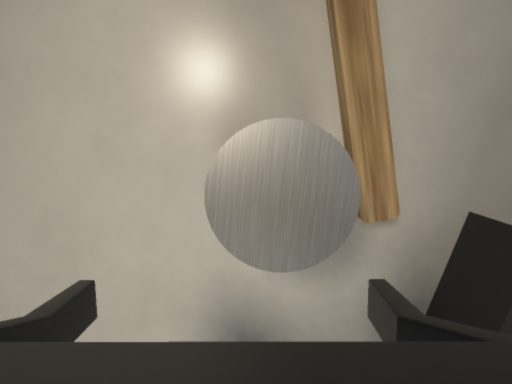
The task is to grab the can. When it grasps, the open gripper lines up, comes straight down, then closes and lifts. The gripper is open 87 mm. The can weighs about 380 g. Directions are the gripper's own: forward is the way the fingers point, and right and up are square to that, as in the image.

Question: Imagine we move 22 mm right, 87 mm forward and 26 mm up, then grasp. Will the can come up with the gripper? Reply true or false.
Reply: true

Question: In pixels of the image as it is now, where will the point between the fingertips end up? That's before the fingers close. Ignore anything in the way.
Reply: [283, 186]

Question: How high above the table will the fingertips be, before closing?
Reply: 84 mm
